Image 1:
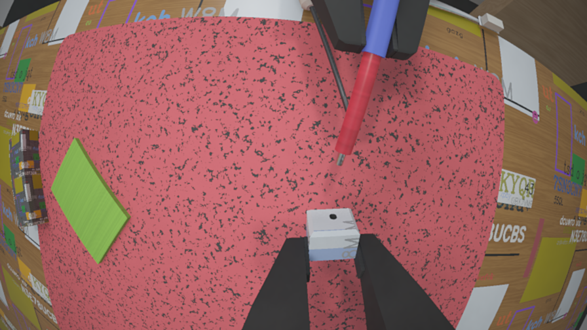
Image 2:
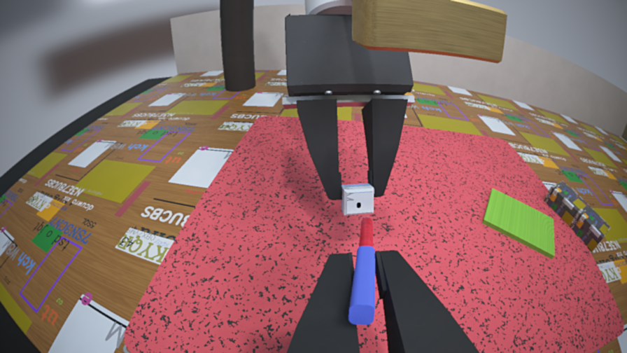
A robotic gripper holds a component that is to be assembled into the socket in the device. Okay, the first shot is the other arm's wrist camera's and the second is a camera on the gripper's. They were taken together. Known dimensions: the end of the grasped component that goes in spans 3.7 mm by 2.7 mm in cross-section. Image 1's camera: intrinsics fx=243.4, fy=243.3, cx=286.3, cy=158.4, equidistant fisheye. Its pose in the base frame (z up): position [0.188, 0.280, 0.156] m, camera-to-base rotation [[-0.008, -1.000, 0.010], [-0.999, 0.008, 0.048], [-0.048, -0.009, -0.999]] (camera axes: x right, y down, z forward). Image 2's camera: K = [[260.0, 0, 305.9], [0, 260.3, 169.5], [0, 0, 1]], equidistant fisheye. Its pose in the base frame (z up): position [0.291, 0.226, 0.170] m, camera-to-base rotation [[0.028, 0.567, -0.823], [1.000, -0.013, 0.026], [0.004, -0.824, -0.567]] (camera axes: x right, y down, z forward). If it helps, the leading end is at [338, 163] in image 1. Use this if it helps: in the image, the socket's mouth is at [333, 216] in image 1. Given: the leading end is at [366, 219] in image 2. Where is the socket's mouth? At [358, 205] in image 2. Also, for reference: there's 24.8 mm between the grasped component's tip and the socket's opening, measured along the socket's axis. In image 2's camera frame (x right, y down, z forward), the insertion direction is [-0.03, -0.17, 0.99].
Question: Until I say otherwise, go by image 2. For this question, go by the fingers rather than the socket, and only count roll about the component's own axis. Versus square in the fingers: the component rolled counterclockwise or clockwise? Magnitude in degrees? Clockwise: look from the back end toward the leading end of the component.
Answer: Can't tell exactly from this view: somewhere between 26.0° clockwise and 18.0° counterclockwise. A closer look or another angle would help.

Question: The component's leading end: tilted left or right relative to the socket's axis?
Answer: Right

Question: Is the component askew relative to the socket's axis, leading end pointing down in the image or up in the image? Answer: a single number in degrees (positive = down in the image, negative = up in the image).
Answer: -1.2

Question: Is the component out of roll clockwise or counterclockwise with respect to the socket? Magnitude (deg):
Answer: Unclear from this view: probably between 35.0° clockwise and 9.0° counterclockwise. A closer look or another angle would help.
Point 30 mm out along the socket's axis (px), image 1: [338, 152]
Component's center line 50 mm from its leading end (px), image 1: [377, 35]
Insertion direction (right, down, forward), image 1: [0.02, 0.91, 0.41]
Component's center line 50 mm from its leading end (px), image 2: [365, 263]
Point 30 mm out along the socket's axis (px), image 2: [370, 220]
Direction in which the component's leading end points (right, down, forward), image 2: [0.23, -0.18, 0.96]
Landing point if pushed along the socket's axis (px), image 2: [357, 206]
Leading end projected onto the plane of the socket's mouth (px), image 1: [334, 215]

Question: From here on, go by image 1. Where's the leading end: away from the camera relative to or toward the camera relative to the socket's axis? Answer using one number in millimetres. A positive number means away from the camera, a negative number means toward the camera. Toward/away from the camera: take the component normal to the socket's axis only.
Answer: 0.9
